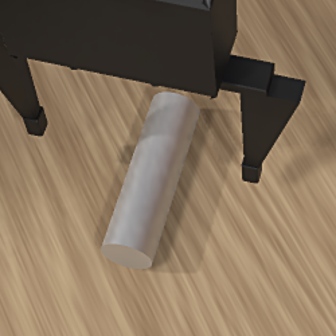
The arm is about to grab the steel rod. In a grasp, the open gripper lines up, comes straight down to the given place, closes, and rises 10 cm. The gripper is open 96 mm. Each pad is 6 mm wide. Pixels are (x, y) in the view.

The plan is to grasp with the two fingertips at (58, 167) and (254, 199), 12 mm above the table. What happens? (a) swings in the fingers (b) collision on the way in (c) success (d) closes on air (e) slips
c
